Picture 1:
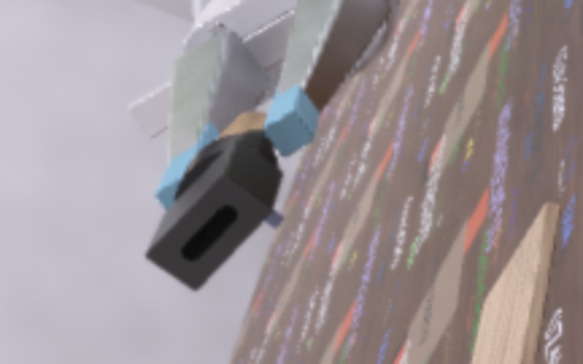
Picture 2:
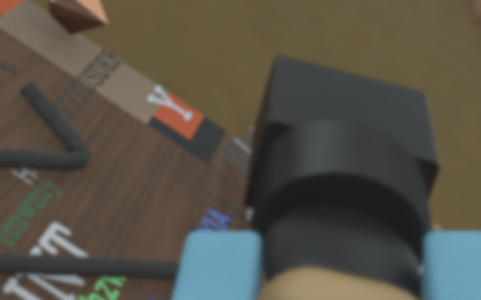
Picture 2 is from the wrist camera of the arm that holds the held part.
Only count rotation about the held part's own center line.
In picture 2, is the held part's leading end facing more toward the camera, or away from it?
Away
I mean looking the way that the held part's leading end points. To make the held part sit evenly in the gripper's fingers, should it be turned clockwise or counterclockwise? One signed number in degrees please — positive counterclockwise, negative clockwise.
+16
